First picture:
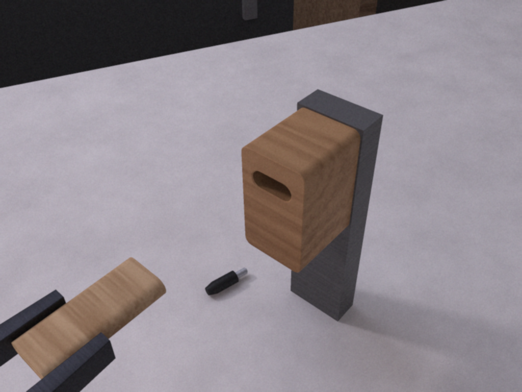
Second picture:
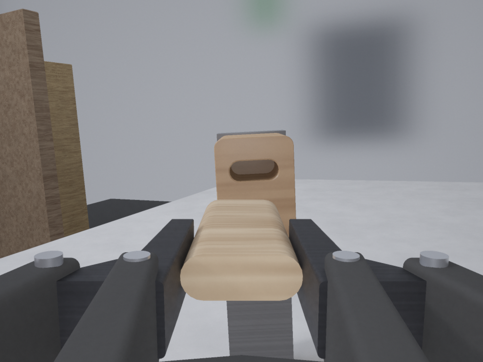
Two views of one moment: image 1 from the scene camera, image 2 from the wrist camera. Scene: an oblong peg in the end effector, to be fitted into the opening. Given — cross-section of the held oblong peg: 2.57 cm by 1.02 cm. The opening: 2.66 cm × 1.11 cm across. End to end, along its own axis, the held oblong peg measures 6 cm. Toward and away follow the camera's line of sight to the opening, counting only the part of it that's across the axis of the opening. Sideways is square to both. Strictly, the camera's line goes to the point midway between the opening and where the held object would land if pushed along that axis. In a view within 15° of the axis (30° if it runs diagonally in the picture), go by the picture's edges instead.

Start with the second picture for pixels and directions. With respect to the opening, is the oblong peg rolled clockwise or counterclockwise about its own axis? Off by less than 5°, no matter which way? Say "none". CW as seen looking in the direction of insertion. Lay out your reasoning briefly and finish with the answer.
Across its tip, its midline runs from (205, 213) to (277, 213)
Matched to the opening, that would run from (205, 215) to (277, 212)
So it's rolled about 3° clockwise
So: none
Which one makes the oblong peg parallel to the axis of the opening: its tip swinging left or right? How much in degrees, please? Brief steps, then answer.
Tip at (241, 213)
50 mm back along its center line: (241, 261)
If it were straight, that would be at (241, 261)
The difference has a component of 0.0 px left
At about 4.3 px/mm, that's 0.0 / 4.3 = 0.0 mm
Its tail end leans asin(0.0 / 50) = 0° that way
So: 0°
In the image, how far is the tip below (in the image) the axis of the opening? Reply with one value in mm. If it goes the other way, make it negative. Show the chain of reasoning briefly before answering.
Tip at (241, 213), opening at (254, 170)
Gap along the axis ≈ 79.6 mm
Pushed straight in, it lands at (241, 181)
Its miss has a component of 10.6 px down in the image
Scale that way ≈ 1.83 px/mm
Offset = 10.6 / 1.83 = 5.8 mm
So: 5.8
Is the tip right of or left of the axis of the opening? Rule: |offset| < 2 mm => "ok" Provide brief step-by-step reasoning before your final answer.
Tip at (241, 213), opening at (254, 170)
Gap along the axis ≈ 79.6 mm
Pushed straight in, it lands at (241, 181)
Its miss has a component of 12.7 px left
Scale that way ≈ 1.85 px/mm
Offset = 12.7 / 1.85 = 6.9 mm
So: left
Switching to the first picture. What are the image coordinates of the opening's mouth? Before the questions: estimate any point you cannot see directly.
(270, 186)
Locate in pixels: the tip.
(147, 275)
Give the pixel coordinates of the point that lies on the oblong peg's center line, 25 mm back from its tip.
(102, 309)
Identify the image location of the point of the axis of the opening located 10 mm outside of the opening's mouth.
(258, 196)
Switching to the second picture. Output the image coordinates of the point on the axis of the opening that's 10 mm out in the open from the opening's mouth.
(254, 172)
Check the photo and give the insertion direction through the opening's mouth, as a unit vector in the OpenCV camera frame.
[0.00, -0.14, 0.99]
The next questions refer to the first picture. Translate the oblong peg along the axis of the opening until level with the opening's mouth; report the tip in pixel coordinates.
(260, 188)
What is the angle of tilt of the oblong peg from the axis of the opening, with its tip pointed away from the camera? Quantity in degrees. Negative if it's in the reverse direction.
0
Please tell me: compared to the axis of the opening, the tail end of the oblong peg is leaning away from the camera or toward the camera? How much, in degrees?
0°
